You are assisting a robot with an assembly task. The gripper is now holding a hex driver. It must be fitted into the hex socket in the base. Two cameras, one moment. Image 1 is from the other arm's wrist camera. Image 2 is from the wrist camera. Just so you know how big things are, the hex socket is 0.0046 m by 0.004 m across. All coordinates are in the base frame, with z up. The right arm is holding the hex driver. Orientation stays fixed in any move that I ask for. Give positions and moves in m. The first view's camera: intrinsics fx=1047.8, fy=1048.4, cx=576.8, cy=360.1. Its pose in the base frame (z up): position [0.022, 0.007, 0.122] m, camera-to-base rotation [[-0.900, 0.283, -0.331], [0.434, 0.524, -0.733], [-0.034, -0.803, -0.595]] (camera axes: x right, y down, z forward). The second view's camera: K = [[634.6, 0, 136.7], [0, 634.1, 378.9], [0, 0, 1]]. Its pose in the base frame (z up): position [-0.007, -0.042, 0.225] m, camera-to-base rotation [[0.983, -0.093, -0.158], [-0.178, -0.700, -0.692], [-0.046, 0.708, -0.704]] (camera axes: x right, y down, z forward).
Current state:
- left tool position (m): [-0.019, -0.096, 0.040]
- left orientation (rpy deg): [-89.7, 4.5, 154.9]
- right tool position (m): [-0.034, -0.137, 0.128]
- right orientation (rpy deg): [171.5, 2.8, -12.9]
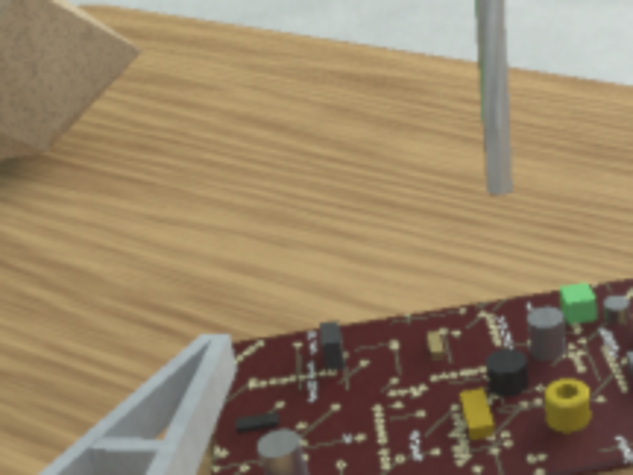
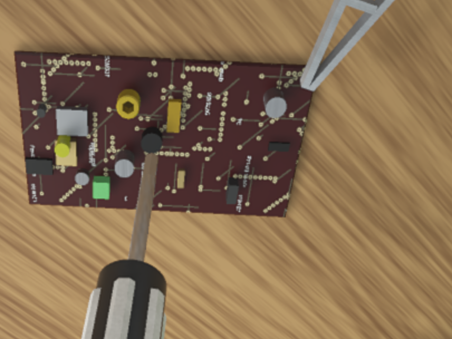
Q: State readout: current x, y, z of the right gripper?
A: [-0.034, -0.137, 0.128]

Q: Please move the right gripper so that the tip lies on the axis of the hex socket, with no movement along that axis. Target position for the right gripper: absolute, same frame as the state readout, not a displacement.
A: [-0.043, -0.138, 0.128]

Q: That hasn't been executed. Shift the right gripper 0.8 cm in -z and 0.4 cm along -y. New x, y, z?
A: [-0.034, -0.141, 0.120]
